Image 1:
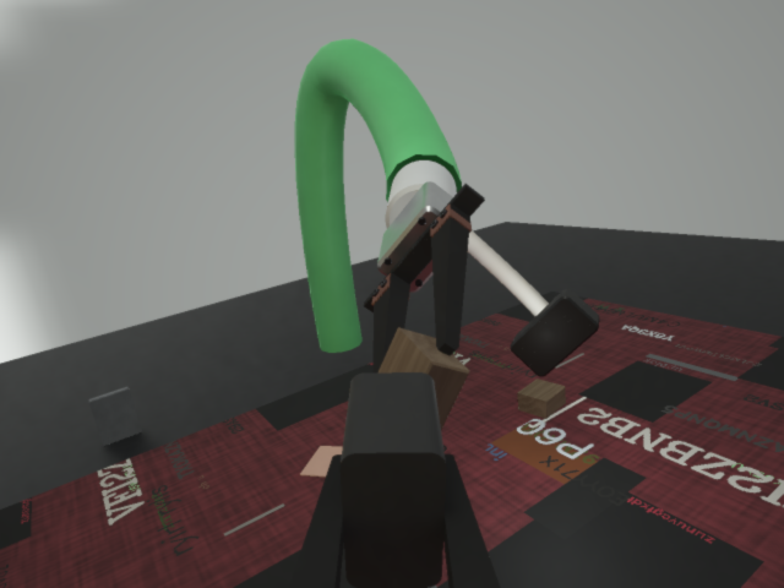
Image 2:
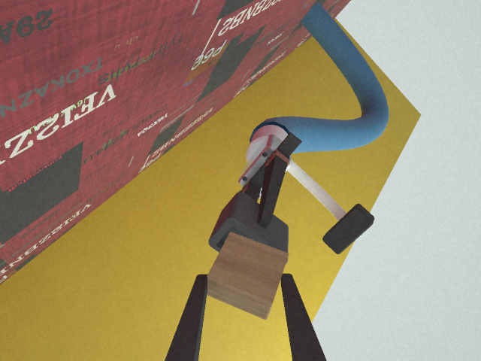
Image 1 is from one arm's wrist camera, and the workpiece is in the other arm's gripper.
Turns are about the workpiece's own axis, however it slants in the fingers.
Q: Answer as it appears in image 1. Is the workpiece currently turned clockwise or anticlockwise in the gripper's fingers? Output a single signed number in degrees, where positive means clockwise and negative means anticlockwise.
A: -6.7
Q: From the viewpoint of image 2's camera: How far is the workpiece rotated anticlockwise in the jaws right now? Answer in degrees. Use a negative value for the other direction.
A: -6.7
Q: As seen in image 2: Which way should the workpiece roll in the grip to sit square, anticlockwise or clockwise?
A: Anticlockwise
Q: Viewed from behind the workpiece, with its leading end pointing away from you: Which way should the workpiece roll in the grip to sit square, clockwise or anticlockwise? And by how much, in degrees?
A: Anticlockwise, 6.7 degrees
